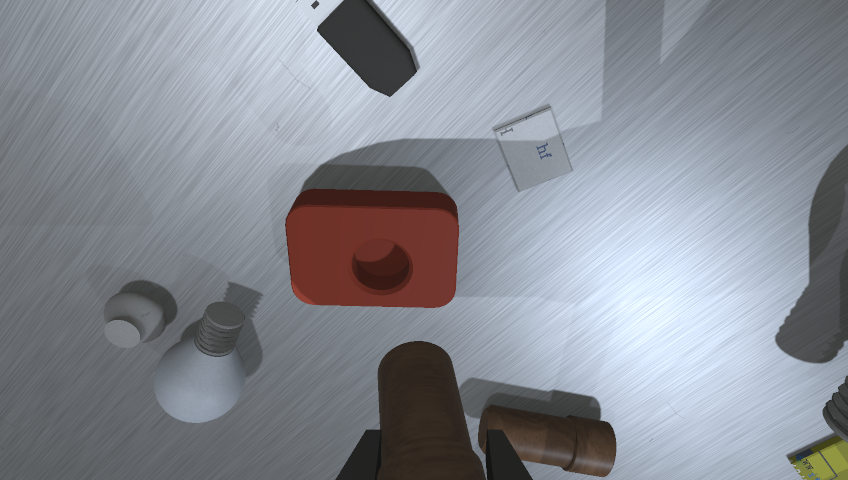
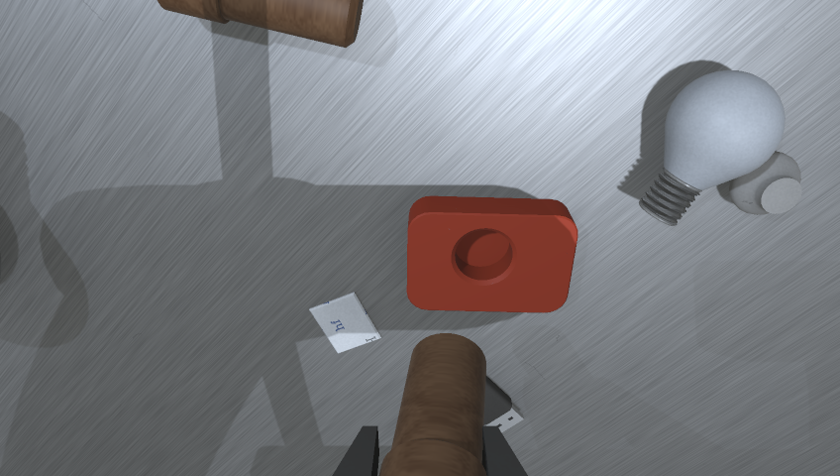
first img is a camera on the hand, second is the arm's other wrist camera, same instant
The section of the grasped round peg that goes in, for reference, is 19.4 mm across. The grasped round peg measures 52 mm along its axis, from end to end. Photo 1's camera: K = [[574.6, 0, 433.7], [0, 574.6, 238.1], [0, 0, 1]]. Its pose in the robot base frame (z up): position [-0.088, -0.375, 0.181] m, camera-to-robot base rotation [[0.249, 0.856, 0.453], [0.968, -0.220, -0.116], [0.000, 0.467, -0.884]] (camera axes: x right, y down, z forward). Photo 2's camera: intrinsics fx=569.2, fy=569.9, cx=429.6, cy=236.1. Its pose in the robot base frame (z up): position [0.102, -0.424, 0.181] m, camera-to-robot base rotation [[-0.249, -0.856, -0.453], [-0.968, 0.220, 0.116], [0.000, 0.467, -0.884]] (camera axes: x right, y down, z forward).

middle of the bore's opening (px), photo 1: [380, 267]
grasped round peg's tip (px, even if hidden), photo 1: [414, 367]
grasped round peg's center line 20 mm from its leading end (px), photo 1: [422, 422]
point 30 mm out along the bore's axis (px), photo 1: [371, 320]
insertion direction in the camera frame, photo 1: [0.00, -0.47, 0.88]
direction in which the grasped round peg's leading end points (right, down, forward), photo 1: [-0.12, -0.43, 0.89]
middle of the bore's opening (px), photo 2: [484, 257]
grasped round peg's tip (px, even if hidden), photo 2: [449, 357]
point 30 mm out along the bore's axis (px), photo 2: [492, 309]
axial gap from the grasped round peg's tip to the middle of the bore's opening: 51.1 mm
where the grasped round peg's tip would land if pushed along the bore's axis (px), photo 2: [444, 258]
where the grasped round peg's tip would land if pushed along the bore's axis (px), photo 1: [419, 266]
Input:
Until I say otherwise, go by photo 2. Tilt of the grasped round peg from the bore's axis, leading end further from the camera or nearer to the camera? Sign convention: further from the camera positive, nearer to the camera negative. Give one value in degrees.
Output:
-1
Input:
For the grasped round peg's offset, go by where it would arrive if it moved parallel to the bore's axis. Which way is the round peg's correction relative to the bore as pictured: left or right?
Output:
Right
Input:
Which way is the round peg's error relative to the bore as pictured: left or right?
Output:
Left
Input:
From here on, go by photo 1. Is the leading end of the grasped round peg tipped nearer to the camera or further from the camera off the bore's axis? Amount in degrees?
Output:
3 deg further
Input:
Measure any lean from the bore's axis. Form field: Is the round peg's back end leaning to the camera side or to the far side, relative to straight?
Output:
The back end leans 3° to the camera side.
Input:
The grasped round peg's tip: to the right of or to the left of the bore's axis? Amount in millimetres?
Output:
13.2 mm right
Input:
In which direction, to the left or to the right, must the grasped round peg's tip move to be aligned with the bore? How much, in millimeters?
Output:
13.2 mm left
